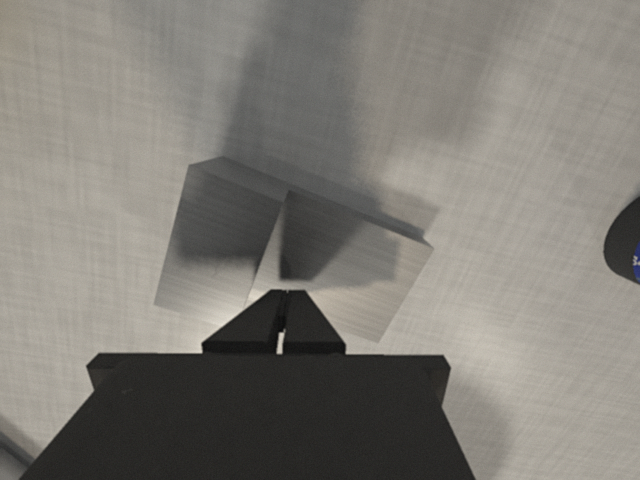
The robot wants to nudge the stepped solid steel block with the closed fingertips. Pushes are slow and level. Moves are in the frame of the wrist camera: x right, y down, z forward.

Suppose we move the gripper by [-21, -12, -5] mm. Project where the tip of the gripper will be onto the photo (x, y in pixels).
[238, 271]

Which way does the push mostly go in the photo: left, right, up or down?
left

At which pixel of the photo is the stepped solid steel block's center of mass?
[282, 253]

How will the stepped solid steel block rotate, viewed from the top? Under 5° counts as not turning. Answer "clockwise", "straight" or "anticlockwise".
clockwise

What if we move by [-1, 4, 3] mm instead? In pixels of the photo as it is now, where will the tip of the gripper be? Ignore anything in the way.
[286, 303]

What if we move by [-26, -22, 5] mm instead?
[233, 247]

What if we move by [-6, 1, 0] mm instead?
[274, 298]

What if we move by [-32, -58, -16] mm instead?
[201, 155]

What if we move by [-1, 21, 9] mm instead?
[287, 337]
